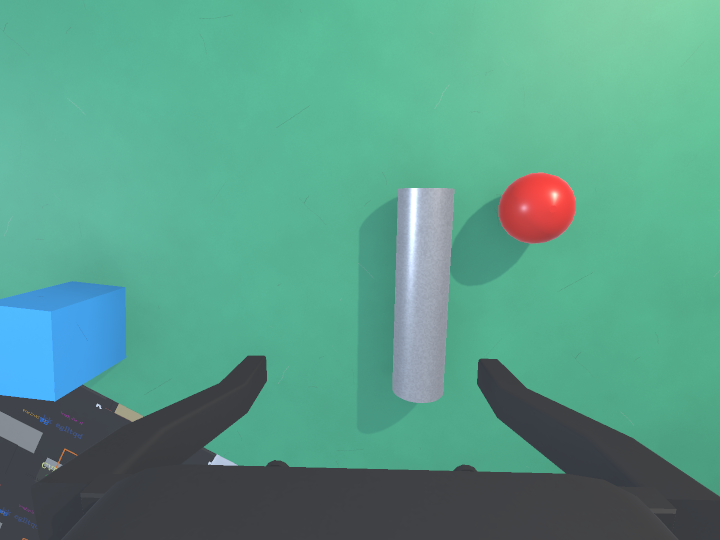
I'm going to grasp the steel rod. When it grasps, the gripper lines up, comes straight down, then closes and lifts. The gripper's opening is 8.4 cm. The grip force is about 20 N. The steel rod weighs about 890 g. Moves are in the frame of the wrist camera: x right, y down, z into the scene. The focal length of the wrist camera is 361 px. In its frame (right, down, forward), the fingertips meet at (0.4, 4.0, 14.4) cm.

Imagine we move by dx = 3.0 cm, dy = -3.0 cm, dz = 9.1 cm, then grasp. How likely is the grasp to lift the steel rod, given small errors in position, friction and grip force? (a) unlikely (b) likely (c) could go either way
b

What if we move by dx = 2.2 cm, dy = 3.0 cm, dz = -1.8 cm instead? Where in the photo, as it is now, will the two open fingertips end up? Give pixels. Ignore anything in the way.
(314, 467) and (557, 473)

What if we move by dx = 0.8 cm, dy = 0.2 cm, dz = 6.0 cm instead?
(308, 343) and (457, 344)

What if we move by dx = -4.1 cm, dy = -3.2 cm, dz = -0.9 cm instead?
(151, 290) and (374, 292)

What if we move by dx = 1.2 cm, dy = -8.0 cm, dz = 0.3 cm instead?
(296, 171) and (504, 171)
